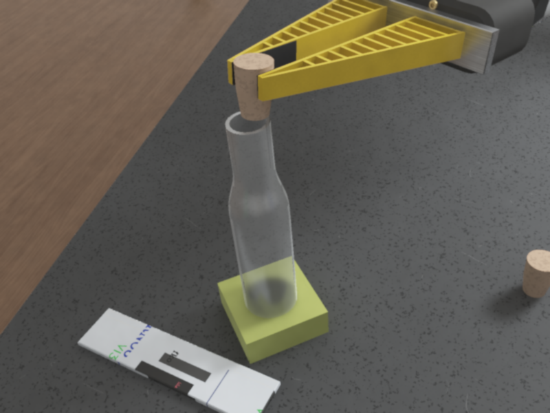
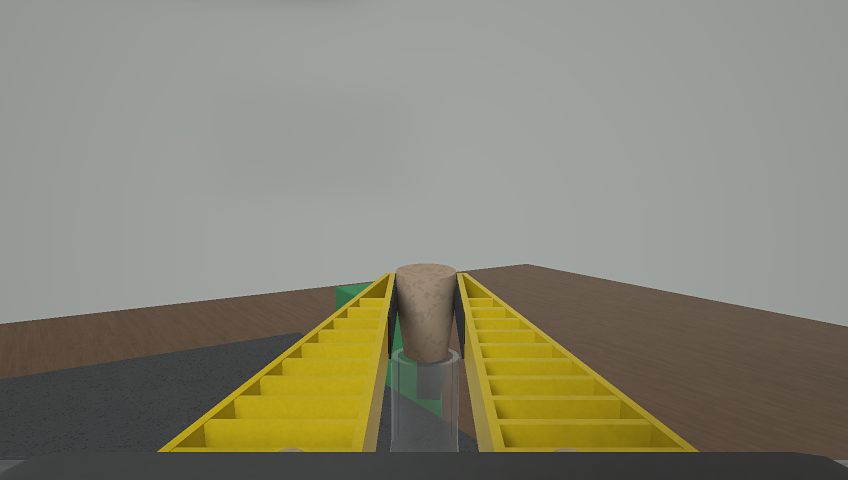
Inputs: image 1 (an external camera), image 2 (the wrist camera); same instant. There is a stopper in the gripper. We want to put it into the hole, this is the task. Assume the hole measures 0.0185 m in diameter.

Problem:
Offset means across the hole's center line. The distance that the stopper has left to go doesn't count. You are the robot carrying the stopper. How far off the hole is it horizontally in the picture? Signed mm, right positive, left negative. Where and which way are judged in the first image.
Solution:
+4.2 mm
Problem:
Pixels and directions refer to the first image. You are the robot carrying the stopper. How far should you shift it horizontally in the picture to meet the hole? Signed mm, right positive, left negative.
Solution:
-4.2 mm
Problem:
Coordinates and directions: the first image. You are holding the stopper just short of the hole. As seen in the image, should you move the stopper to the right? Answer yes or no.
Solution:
No
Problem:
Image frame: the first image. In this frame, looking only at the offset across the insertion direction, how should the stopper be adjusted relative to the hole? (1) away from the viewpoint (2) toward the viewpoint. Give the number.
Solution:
2
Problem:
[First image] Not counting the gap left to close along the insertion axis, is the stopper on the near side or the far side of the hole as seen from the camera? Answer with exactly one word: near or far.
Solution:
far
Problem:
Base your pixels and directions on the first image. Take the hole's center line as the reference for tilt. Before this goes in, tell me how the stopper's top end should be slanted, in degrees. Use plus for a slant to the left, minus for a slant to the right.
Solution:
+5°
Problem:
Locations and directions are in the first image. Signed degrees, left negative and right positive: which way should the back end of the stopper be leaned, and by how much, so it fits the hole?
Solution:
-5°
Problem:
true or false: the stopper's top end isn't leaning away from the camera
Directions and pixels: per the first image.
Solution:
false
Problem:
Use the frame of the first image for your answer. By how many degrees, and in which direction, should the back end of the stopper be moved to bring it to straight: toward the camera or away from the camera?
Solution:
3°, toward the camera
